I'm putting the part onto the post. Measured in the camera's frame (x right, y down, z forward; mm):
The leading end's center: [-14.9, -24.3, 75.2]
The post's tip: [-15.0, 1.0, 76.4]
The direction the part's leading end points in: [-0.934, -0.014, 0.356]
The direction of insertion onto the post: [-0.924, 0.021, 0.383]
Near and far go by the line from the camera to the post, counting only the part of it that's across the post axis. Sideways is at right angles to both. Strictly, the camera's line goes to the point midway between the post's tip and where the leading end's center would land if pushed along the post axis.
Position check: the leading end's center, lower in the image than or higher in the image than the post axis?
Higher
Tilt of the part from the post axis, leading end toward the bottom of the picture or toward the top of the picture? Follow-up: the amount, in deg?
Up, 2°
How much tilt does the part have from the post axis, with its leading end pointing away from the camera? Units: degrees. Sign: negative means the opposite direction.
-1
